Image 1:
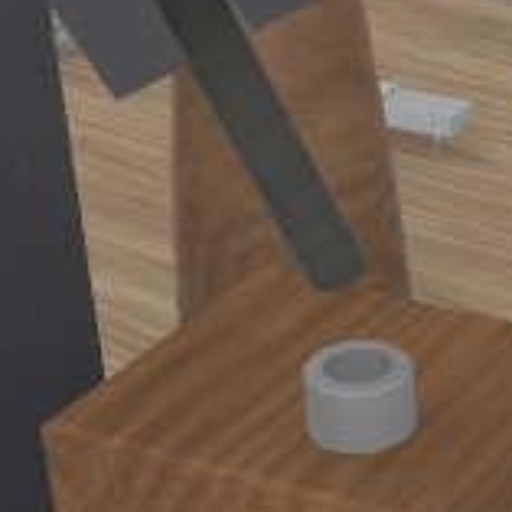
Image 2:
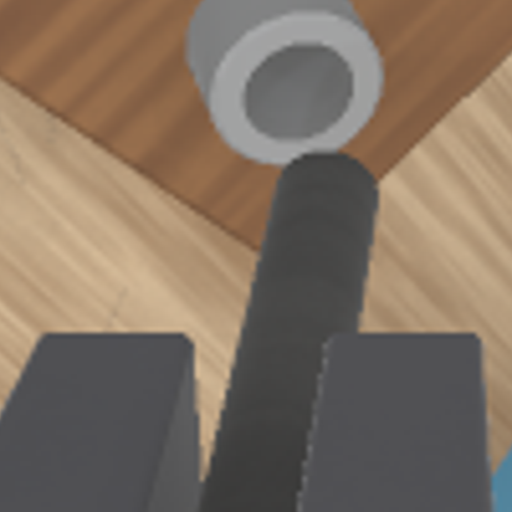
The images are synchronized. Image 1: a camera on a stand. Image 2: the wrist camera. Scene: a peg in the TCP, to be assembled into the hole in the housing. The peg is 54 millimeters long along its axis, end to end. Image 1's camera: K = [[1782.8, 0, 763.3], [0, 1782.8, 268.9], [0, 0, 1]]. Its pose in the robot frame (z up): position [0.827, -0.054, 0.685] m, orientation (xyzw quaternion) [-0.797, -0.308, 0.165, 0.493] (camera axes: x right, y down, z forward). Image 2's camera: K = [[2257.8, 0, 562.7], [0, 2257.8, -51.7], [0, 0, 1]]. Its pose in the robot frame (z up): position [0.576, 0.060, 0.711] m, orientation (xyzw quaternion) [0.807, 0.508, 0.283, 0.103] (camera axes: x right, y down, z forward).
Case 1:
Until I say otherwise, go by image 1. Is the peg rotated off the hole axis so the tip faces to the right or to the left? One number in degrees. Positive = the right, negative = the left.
21

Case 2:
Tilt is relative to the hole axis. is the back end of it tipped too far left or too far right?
left
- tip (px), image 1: [340, 277]
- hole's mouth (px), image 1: [357, 365]
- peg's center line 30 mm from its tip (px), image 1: [220, 57]
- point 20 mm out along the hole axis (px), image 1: [347, 217]
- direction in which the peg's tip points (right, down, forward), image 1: [0.32, 0.80, 0.50]
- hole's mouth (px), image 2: [299, 92]
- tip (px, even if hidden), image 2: [327, 192]
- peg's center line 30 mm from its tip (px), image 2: [276, 451]
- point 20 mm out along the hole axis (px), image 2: [376, 245]
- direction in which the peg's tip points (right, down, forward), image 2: [0.00, -0.39, 0.92]
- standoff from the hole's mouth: 12.6 mm
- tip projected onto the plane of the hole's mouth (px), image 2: [281, 99]
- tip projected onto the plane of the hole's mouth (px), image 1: [347, 369]

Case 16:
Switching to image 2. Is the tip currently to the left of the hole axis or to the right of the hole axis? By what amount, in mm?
left, 1.3 mm

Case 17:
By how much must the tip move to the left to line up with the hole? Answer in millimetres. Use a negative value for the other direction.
-1.3

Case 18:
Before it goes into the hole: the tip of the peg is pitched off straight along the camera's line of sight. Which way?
Away from the lens

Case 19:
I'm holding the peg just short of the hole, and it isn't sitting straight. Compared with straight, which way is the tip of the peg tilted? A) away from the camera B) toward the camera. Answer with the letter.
A
